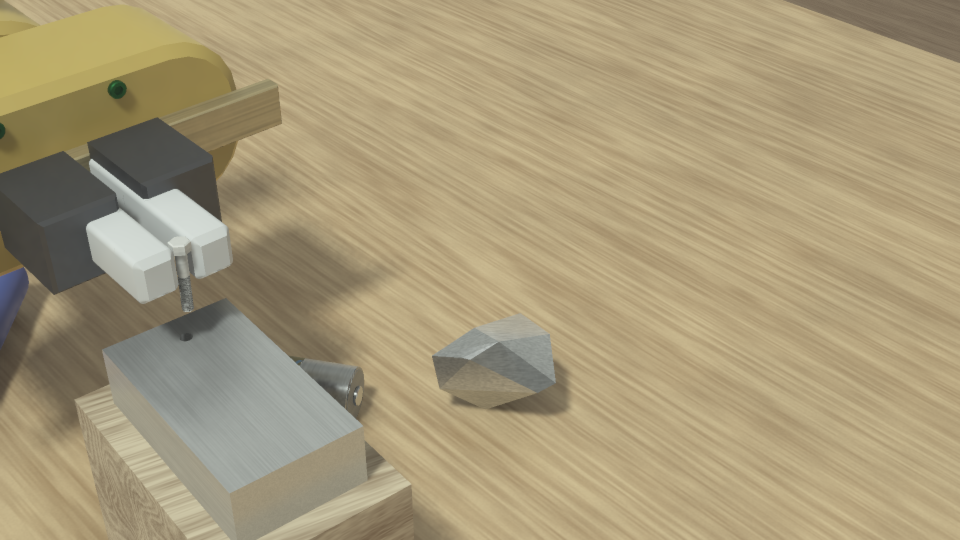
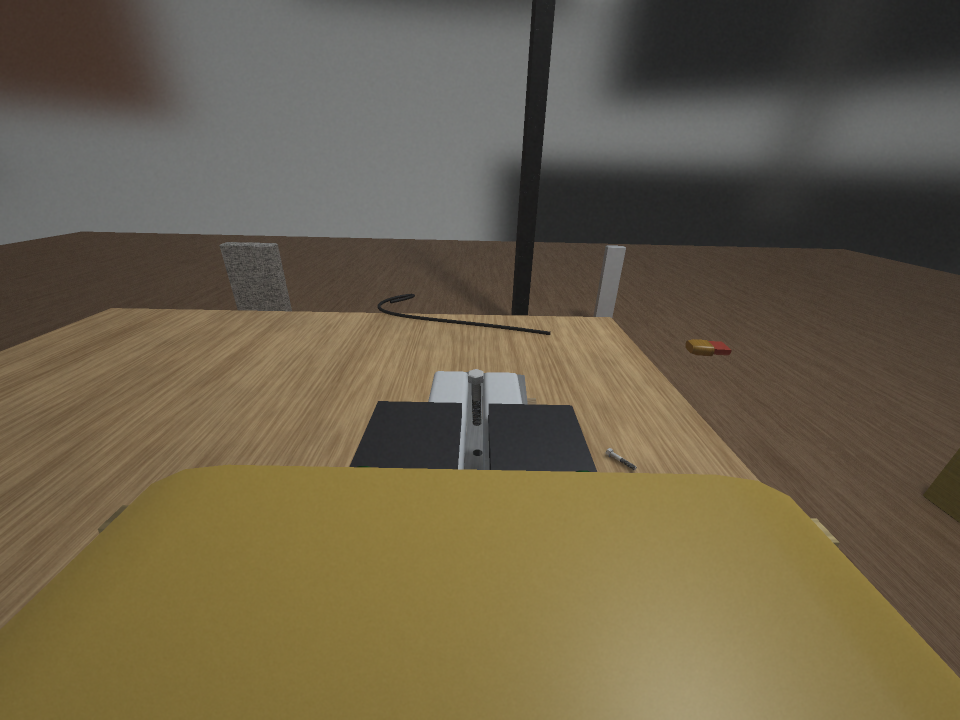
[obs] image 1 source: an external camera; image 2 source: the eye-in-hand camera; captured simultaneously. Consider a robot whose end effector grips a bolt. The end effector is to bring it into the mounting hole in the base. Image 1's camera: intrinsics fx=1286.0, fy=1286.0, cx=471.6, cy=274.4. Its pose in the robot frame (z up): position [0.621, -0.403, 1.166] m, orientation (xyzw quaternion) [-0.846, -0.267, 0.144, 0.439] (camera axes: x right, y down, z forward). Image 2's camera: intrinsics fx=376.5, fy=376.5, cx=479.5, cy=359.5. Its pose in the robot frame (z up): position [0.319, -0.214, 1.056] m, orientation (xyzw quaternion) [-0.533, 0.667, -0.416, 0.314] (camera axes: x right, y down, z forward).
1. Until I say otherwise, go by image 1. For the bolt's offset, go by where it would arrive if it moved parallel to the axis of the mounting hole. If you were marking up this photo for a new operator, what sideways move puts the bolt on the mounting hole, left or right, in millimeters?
Left, 1.6 mm
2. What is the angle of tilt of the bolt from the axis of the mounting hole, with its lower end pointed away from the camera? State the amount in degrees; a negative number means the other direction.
-1.8
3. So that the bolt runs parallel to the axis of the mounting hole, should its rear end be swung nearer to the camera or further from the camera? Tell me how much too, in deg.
1.8 degrees nearer
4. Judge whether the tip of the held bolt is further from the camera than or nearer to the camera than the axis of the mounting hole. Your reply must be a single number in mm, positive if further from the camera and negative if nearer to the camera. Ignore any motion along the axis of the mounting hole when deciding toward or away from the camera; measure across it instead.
-2.3
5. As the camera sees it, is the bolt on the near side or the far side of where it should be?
the near side
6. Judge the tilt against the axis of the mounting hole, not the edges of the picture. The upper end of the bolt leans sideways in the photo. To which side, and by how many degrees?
Right, 1.7°
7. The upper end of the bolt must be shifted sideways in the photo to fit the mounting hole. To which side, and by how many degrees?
Left, 1.7°
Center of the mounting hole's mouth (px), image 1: [186, 337]
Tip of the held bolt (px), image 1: [187, 308]
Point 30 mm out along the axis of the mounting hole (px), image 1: [168, 236]
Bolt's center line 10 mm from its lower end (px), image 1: [183, 274]
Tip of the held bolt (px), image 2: [477, 423]
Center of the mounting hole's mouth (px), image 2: [477, 452]
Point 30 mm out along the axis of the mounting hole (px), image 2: [479, 375]
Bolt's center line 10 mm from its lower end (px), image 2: [476, 398]
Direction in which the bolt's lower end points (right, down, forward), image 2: [0.02, 0.88, 0.47]
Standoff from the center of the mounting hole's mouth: 10.1 mm
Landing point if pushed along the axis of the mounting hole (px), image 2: [476, 447]
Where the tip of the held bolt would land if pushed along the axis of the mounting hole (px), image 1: [193, 341]
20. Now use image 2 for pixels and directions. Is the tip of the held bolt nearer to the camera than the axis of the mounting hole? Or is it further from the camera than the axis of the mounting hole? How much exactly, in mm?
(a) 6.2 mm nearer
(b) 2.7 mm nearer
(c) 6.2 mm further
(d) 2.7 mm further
d
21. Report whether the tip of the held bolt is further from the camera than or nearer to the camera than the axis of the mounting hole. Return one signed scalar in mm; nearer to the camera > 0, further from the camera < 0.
-2.7
